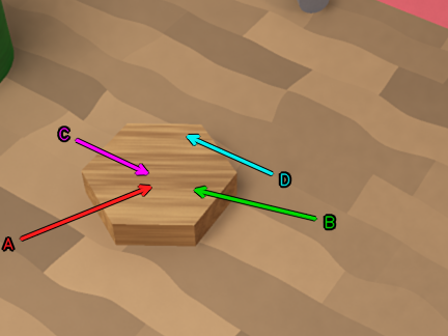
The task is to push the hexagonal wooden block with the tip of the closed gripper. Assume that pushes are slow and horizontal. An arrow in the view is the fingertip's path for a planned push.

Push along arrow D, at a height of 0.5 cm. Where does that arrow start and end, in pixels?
From [271, 173] to [188, 136]

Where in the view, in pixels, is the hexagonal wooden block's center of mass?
[160, 182]

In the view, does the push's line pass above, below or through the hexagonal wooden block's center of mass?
Above it

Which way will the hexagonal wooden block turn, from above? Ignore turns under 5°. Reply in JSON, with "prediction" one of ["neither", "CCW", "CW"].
{"prediction": "CCW"}
